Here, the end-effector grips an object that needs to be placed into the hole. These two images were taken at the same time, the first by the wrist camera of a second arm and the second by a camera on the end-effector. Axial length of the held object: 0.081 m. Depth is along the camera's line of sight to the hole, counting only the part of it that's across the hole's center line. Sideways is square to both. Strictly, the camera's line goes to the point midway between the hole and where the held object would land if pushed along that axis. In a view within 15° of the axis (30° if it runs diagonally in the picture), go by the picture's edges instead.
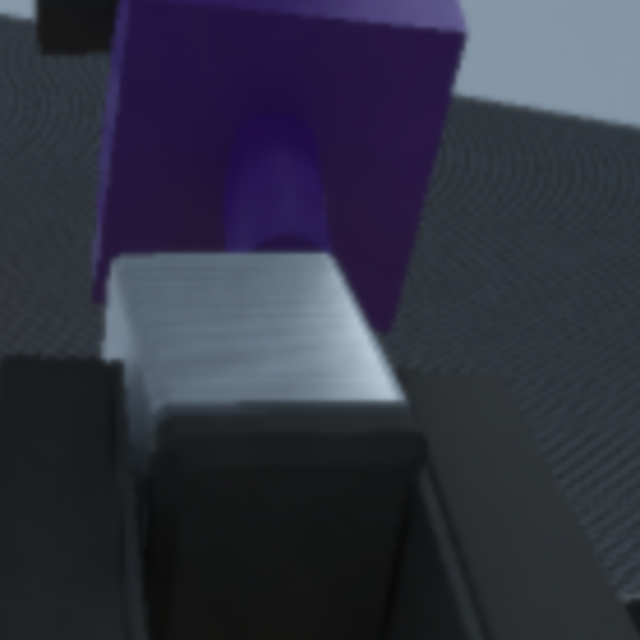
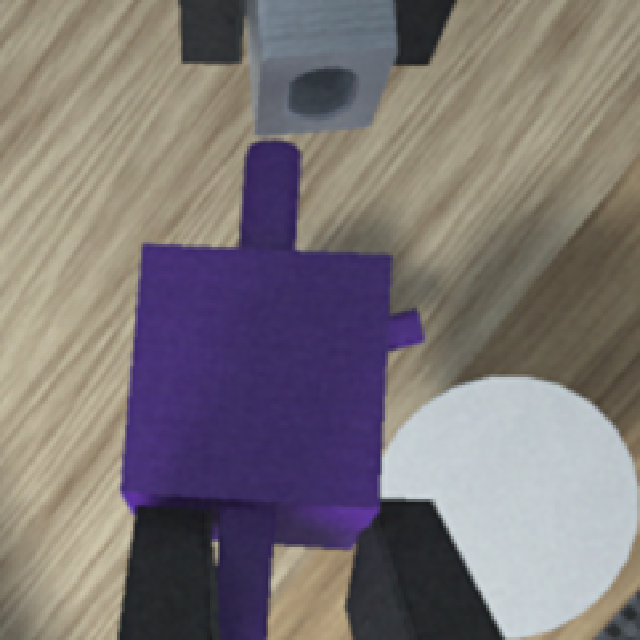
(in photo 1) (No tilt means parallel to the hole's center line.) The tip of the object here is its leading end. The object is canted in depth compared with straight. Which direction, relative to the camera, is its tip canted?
Away from the camera
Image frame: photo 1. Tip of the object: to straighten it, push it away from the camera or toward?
Toward
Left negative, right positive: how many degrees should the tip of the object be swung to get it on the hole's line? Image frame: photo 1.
10°
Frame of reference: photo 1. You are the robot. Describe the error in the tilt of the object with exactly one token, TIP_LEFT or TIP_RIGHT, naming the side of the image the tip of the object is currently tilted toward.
TIP_LEFT
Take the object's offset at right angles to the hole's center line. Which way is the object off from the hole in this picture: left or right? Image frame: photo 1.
right
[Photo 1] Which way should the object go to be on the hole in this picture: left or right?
left
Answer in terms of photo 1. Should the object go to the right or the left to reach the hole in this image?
The left
